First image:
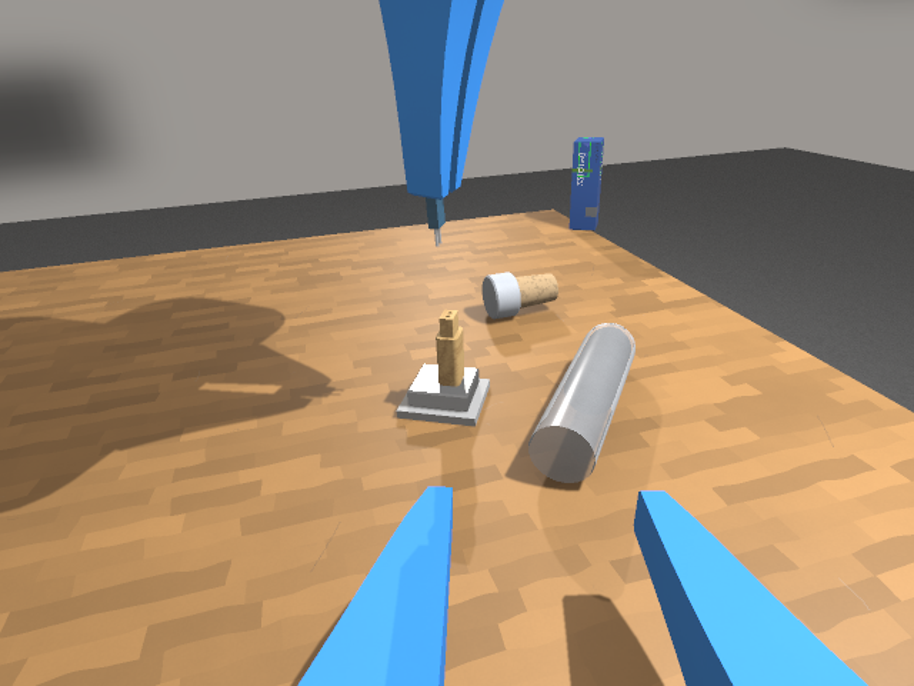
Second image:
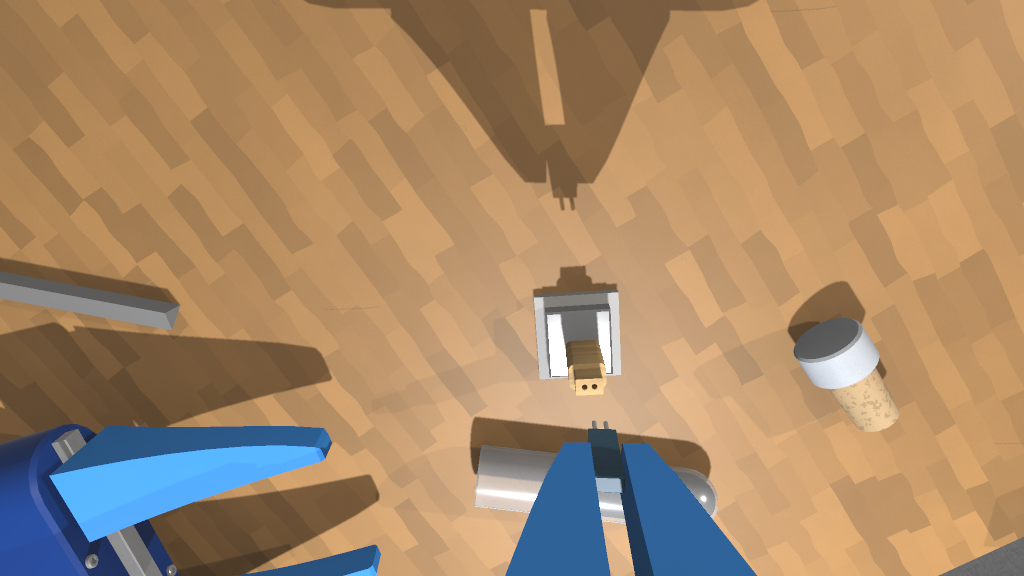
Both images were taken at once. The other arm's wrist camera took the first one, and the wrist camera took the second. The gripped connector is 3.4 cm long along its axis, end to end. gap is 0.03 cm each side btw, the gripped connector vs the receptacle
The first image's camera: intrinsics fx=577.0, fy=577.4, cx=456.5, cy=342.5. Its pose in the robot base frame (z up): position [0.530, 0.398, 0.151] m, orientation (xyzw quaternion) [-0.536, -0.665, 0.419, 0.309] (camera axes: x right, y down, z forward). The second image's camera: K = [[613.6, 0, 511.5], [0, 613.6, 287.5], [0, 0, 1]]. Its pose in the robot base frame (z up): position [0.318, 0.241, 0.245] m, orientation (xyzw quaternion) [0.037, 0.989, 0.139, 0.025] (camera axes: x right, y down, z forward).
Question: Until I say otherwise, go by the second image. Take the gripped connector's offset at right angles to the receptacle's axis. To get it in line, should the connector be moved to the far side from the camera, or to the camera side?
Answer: To the far side from the camera, 2.9 mm.
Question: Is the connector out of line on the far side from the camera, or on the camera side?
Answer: On the camera side, 2.9 mm.
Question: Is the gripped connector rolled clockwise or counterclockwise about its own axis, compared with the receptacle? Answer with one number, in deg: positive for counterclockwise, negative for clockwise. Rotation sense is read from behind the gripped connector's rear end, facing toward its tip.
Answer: -5
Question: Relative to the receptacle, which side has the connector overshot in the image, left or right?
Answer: Right
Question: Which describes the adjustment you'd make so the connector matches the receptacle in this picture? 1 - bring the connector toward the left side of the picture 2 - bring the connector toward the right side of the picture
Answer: 1
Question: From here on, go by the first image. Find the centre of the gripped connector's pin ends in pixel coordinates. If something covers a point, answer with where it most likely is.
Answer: (438, 244)
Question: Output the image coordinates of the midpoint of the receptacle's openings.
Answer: (448, 314)
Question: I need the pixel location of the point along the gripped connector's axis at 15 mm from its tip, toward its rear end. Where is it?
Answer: (435, 209)
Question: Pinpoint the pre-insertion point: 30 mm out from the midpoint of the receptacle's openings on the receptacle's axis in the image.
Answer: (445, 249)
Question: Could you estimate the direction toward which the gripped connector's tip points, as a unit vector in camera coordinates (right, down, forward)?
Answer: [0.07, 0.88, 0.48]
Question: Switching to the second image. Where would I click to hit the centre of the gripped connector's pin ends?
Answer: (599, 422)
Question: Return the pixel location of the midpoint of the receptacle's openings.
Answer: (589, 387)
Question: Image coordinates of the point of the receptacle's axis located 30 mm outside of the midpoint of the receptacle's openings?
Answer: (597, 429)
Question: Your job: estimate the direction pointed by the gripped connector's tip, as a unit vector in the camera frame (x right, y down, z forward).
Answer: [0.07, -0.25, 0.96]
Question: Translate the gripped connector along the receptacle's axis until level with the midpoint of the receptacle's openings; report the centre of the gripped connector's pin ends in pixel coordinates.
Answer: (591, 379)
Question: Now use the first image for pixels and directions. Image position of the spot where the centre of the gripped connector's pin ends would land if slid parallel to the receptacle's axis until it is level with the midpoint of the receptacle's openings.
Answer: (442, 313)
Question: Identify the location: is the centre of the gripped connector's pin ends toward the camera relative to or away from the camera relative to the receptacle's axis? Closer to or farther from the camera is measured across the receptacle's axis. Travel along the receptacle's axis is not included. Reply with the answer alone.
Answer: Away
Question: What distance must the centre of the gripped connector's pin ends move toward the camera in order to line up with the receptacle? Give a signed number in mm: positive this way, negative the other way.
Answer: 1.5
